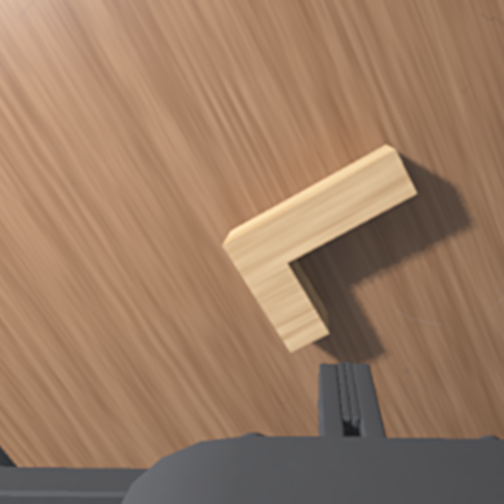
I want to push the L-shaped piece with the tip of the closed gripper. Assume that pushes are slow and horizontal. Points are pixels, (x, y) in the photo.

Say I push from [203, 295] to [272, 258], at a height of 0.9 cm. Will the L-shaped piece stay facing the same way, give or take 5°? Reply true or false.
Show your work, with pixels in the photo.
In the photo, it goes mostly right.
The center of mass is at [308, 241].
The push's line passes through the center of mass.
Pushing right, through the center of mass, slides it with almost no turn.
Answer: true
